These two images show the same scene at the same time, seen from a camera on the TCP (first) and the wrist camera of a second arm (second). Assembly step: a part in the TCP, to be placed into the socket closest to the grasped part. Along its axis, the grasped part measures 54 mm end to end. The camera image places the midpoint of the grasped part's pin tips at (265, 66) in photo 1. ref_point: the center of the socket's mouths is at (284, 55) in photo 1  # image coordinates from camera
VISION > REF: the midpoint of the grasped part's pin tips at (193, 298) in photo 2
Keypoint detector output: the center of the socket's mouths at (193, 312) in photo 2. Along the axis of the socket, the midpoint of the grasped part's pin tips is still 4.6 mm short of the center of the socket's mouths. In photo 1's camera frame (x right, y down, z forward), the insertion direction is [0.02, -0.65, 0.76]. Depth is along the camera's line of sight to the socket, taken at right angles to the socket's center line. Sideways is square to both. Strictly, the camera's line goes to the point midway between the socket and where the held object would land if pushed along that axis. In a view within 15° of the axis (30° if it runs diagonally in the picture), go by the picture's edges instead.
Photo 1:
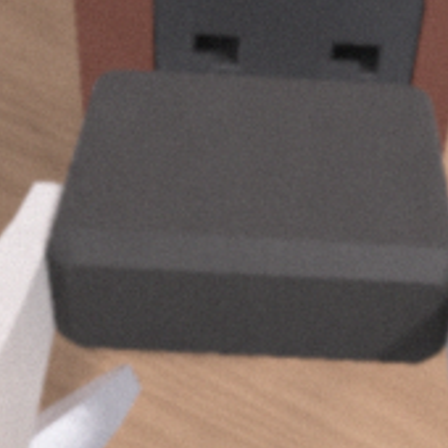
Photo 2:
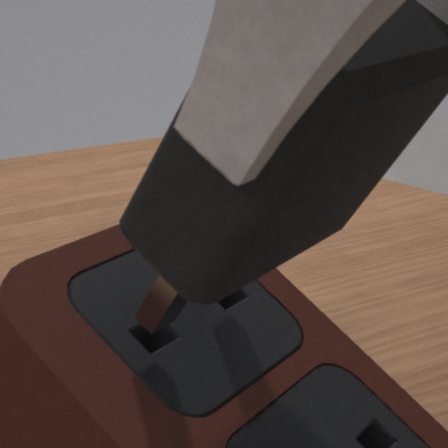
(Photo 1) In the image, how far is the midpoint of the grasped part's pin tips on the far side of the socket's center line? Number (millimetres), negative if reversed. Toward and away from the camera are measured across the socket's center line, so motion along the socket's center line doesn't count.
-0.6
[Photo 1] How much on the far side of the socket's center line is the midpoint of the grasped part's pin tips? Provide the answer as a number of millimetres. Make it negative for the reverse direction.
-0.6
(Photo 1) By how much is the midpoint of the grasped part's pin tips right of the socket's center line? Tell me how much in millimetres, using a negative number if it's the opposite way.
-3.0
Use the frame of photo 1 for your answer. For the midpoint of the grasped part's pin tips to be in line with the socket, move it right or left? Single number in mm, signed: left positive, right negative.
-3.0
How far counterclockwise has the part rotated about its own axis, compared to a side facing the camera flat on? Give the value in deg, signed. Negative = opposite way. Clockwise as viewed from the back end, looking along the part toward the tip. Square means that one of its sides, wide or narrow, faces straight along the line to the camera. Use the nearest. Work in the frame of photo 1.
0
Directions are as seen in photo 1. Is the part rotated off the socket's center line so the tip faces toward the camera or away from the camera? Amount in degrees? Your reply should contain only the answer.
0°
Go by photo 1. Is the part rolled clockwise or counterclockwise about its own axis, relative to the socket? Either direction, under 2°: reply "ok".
ok
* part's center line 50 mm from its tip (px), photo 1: (253, 292)
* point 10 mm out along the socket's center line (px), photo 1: (284, 89)
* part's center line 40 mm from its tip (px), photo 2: (318, 110)
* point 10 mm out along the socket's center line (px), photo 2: (219, 274)
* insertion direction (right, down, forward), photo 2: [-0.42, 0.65, 0.63]
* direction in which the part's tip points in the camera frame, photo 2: [-0.42, 0.65, 0.63]
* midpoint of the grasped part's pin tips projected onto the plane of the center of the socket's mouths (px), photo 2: (181, 315)
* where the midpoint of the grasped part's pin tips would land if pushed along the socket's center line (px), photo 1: (265, 51)
